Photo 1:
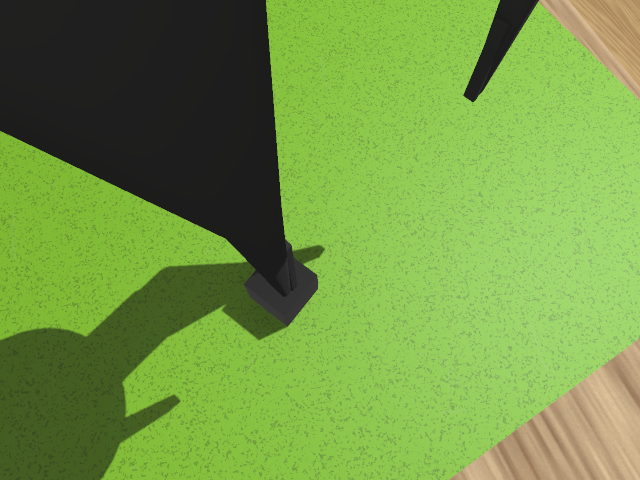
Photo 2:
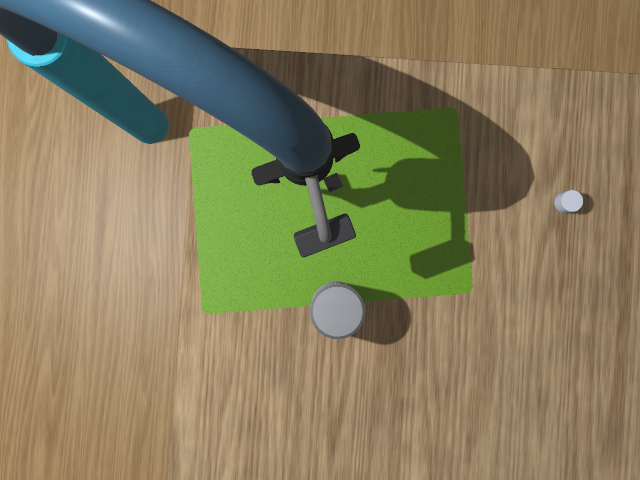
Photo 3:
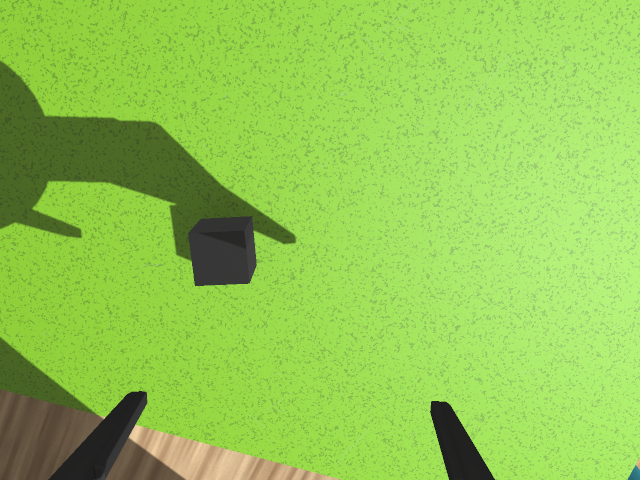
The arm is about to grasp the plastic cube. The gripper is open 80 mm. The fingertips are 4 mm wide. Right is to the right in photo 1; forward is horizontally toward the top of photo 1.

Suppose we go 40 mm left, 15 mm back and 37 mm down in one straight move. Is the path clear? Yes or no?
Yes
